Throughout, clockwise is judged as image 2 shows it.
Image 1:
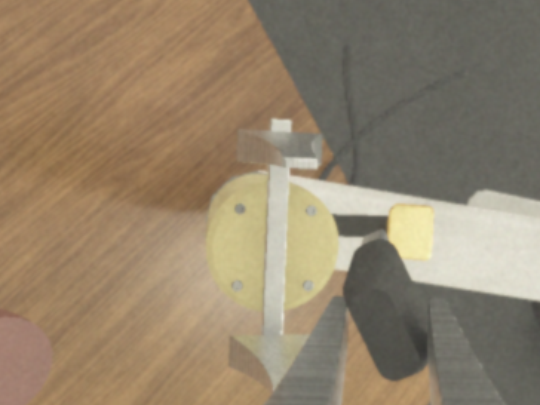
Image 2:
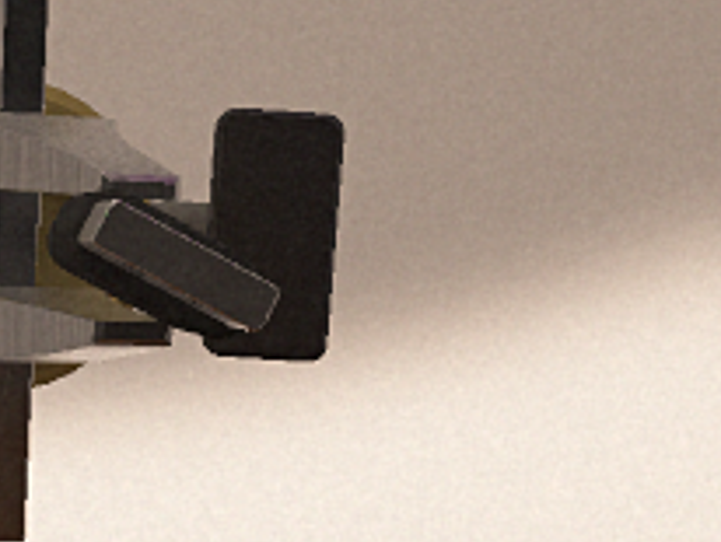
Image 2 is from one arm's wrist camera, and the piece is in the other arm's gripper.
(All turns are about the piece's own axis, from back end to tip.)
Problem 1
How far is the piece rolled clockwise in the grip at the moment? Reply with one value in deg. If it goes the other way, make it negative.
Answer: 26
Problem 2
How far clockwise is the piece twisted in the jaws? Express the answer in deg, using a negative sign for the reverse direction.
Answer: 26
